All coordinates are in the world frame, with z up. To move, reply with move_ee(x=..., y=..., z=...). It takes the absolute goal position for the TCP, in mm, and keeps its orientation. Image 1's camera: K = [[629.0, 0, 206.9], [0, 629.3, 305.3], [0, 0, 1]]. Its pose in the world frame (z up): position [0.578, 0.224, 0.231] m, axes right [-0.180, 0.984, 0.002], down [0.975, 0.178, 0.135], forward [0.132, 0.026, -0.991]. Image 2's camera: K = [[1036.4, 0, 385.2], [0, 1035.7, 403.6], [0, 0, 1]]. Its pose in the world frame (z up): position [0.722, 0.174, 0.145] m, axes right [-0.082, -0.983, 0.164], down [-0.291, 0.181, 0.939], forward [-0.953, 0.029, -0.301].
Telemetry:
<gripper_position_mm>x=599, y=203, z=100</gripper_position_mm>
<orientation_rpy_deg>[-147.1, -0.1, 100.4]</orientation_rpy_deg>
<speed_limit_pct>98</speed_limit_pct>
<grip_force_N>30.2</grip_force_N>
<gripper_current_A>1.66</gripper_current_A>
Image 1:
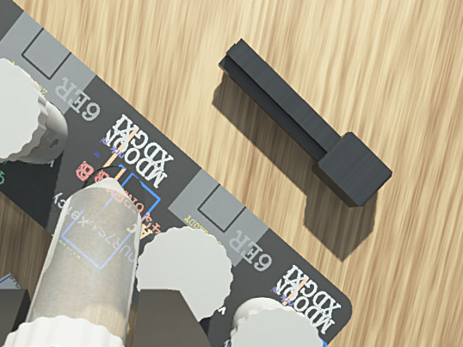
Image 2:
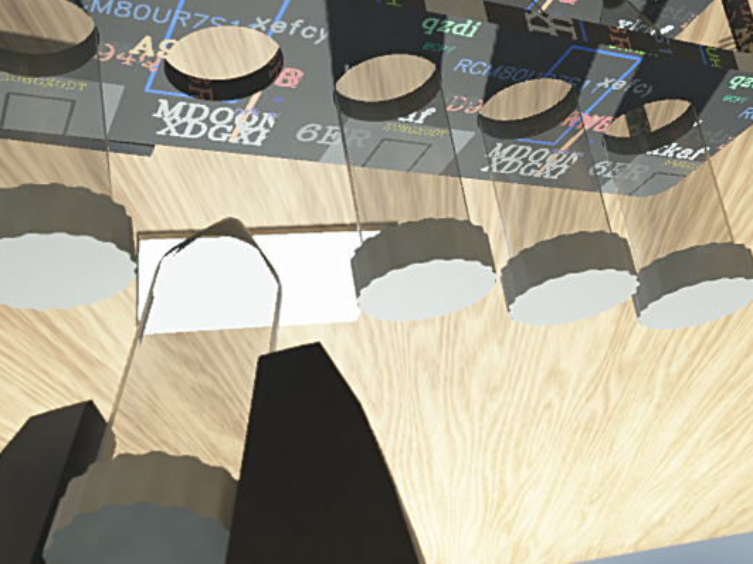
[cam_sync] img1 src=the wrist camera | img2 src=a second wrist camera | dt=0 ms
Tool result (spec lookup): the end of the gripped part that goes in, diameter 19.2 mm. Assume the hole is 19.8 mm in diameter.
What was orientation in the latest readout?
[-147.1, -0.1, 100.4]
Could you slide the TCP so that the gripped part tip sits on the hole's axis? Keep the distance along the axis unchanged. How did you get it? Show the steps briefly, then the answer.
Now at x=599, y=203, z=100
Move by x=3, y=-3, z=0
x: 599 + 3 = 602
y: 203 - 3 = 200
z: 100 + 0 = 100
=> move_ee(x=602, y=200, z=100)
